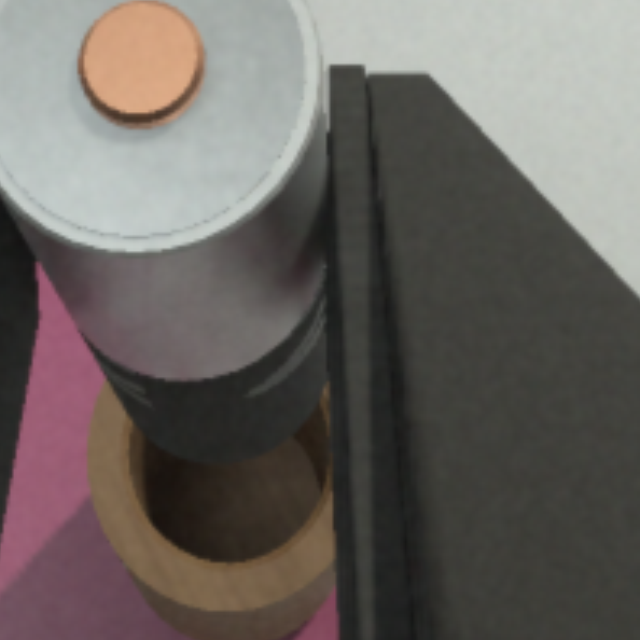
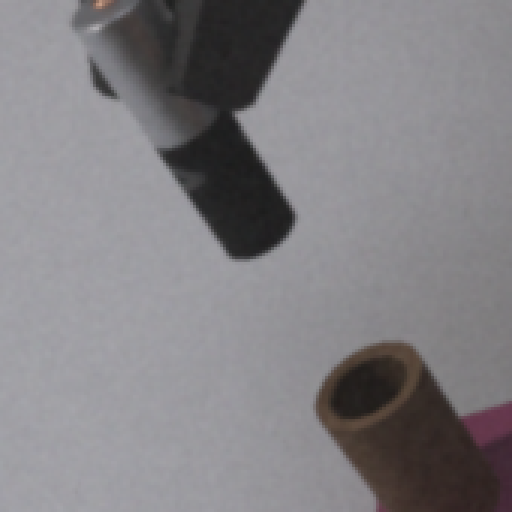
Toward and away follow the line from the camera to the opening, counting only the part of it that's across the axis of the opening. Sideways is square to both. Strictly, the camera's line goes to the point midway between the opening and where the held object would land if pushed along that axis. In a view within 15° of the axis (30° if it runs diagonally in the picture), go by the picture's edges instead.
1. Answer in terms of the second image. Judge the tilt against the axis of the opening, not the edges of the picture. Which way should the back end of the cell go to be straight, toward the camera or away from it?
Away from the camera, by 2°.
